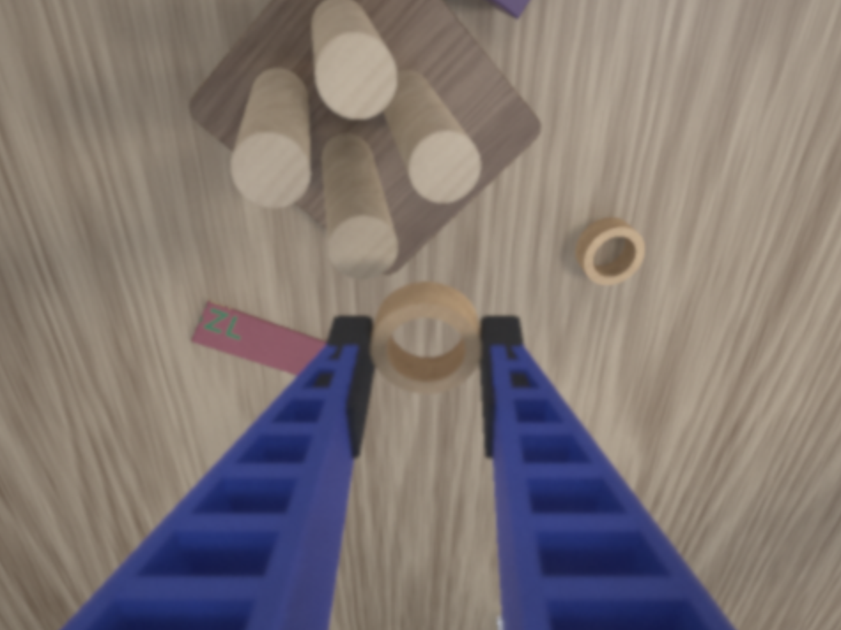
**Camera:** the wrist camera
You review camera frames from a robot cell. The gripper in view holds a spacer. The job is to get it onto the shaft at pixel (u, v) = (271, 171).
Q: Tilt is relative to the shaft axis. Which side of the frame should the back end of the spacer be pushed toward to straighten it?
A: Right
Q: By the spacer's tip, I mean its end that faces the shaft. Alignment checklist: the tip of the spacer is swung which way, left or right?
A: right
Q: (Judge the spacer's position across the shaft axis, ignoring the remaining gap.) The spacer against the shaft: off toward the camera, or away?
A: away
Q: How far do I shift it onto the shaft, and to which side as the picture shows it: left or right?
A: 27.1 mm to the left
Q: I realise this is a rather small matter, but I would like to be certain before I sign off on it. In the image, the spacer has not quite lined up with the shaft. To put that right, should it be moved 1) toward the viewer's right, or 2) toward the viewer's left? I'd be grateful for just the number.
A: 2
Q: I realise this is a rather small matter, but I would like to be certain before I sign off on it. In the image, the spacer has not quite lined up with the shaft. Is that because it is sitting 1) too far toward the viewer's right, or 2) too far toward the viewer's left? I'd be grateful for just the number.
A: 1
